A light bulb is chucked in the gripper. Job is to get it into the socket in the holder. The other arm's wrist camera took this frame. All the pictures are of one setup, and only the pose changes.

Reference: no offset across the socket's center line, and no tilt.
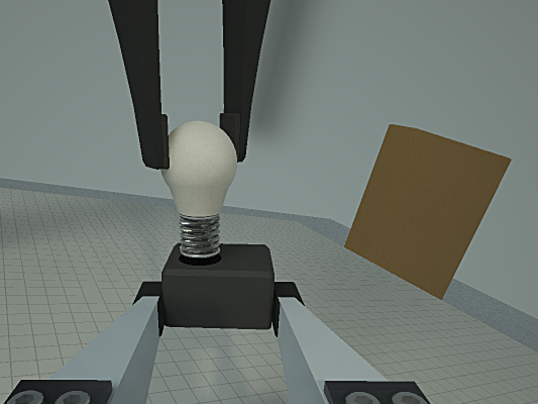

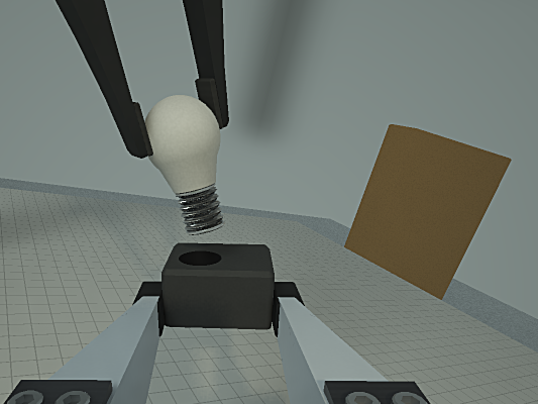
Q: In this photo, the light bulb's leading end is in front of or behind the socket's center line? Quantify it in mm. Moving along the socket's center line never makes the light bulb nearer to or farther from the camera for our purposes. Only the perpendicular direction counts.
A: Behind, 1 mm
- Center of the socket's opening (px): (200,258)
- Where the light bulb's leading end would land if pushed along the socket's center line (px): (206,256)
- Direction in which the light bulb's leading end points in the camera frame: [0.24, 0.90, 0.38]

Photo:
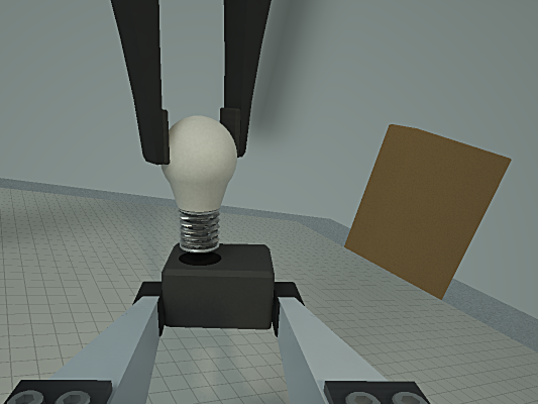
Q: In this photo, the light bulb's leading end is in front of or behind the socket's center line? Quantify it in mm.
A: Behind, 2 mm
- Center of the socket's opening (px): (200,258)
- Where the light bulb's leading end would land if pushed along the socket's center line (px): (199,256)
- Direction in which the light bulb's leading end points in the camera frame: [-0.02, 0.89, 0.45]

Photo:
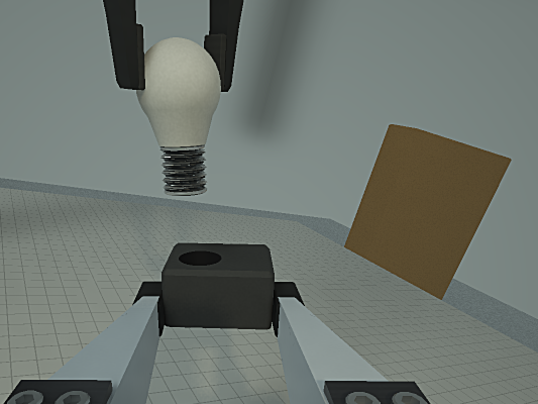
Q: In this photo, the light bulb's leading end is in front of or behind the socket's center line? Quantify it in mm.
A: In front, 2 mm
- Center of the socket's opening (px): (200,258)
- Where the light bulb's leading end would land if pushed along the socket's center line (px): (187,260)
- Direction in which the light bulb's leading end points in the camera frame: [0.03, 0.91, 0.42]

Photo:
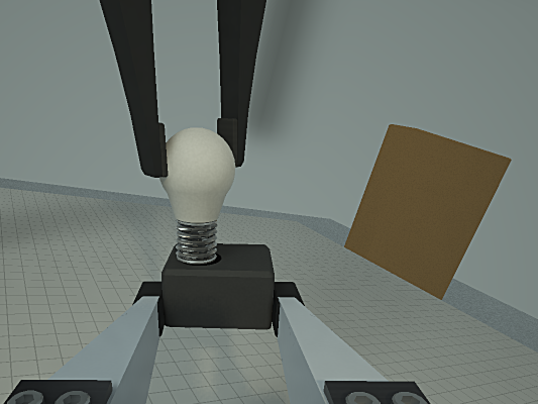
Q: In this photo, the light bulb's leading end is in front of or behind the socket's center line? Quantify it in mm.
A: In front, 1 mm
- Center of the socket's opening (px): (200,258)
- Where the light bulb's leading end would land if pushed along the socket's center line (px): (196,259)
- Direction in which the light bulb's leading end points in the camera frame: [-0.03, 0.91, 0.41]

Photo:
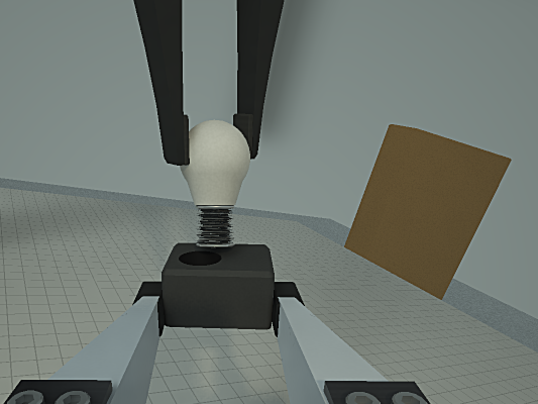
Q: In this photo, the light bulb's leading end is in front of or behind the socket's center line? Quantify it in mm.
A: Behind, 4 mm
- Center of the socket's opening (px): (200,258)
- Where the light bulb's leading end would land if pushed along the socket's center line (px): (215,253)
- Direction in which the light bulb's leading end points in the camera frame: [0.01, 0.98, 0.20]
